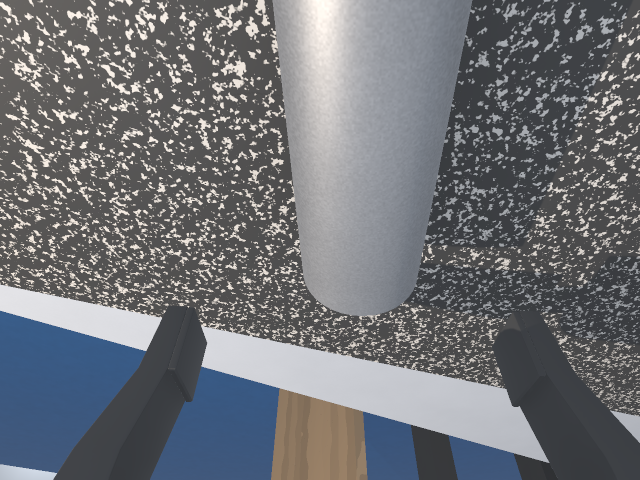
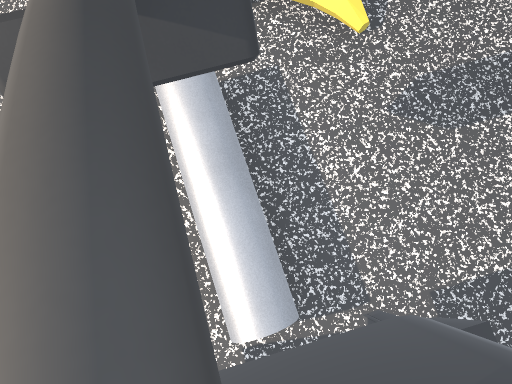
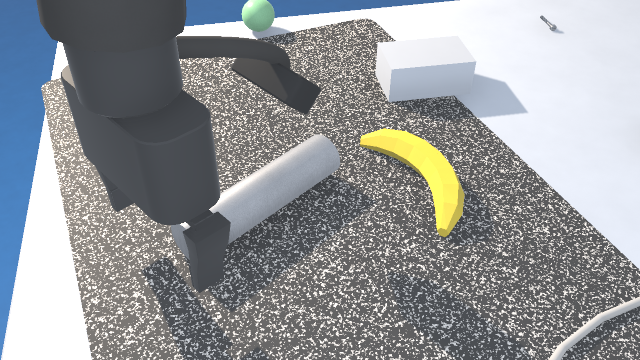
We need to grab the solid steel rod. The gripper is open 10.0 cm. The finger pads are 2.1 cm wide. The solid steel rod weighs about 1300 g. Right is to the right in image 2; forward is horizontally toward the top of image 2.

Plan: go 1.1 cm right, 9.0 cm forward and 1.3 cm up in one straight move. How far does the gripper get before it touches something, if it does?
All the way
